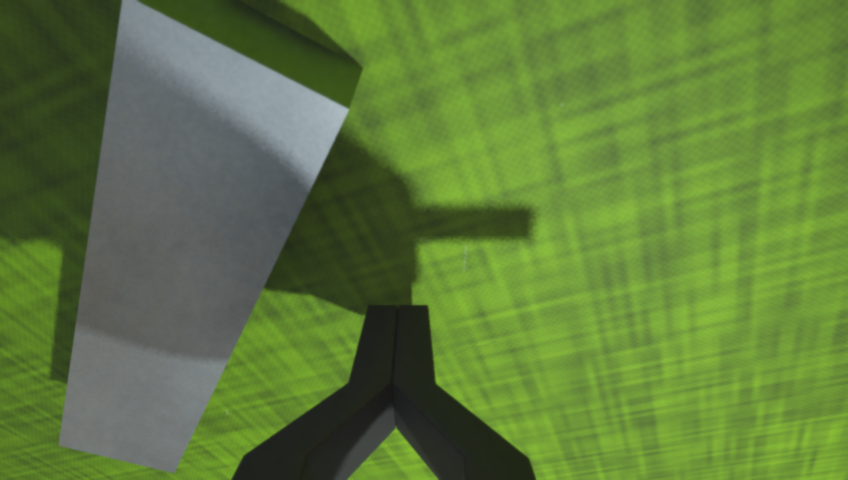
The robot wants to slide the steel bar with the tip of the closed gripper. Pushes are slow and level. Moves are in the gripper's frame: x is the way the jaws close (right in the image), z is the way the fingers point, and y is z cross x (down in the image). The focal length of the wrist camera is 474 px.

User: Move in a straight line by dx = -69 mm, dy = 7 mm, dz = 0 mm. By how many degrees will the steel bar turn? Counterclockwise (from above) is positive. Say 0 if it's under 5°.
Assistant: -16

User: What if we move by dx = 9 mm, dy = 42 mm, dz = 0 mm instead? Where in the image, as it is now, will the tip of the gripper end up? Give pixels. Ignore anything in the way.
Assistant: (432, 411)

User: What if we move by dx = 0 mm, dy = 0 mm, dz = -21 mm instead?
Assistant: (394, 395)

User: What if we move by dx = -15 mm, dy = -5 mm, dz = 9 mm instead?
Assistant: (351, 294)
